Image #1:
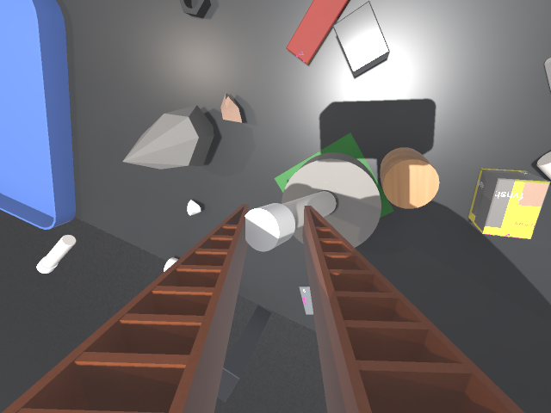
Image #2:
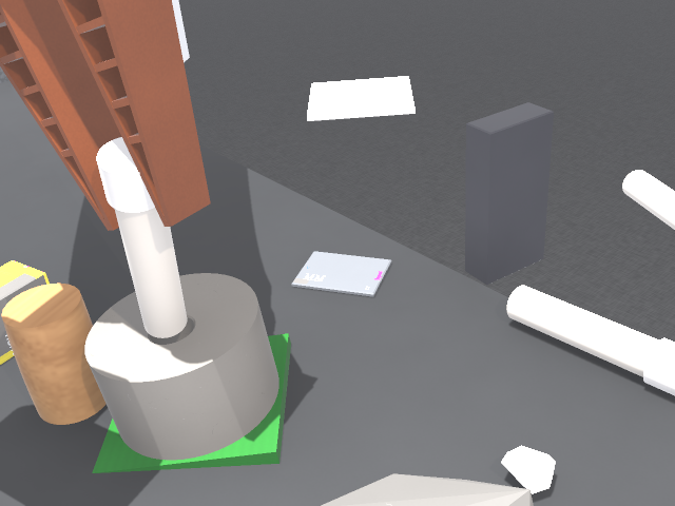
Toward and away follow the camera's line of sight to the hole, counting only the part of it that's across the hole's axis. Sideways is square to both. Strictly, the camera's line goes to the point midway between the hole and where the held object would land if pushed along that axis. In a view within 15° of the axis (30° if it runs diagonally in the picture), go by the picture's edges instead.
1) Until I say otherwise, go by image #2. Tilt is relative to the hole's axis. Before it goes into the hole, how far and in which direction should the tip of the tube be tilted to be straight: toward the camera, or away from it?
17° toward the camera
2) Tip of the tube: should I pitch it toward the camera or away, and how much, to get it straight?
Toward, 17°
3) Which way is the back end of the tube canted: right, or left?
It's canted right.
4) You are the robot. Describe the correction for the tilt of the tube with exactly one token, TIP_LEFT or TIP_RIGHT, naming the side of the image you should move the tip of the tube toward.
TIP_RIGHT
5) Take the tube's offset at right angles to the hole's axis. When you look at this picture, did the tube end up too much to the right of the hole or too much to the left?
left
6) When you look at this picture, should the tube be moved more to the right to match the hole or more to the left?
right
